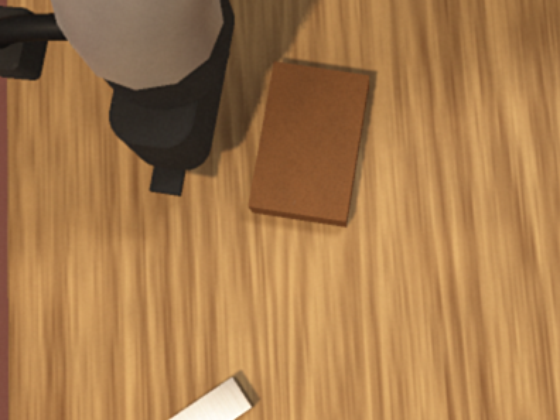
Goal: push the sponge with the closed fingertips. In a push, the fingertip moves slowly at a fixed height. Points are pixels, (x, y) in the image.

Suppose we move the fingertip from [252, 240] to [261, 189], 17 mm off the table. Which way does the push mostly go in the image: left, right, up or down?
up

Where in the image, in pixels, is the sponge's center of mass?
[310, 144]

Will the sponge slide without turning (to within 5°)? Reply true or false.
false
